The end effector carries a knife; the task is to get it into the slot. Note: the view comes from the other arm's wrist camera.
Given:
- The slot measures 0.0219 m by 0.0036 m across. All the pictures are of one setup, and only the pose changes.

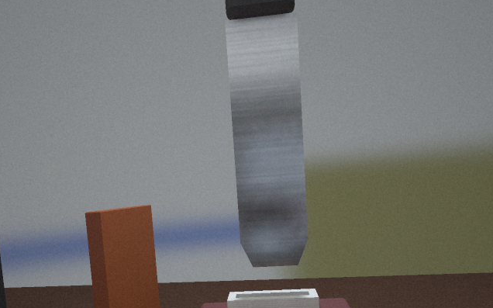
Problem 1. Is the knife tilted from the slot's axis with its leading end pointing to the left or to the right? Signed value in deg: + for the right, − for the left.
0

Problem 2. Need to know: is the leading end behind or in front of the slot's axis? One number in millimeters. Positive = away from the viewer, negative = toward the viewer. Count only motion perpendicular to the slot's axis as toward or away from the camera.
+5.4
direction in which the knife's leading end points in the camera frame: [0.07, 0.99, 0.11]

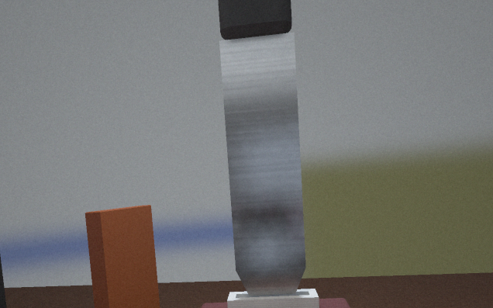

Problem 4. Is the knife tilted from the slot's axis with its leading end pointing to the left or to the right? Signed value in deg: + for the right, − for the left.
0

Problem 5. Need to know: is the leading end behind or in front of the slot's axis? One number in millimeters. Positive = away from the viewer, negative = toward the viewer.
0.0
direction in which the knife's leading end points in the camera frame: [0.07, 0.99, 0.11]

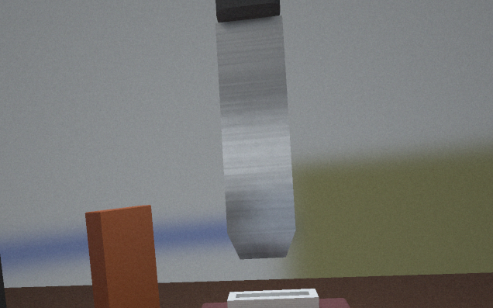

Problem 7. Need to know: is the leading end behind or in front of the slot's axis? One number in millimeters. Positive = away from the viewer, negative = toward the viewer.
+2.3
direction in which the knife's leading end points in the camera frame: [0.06, 1.00, -0.03]
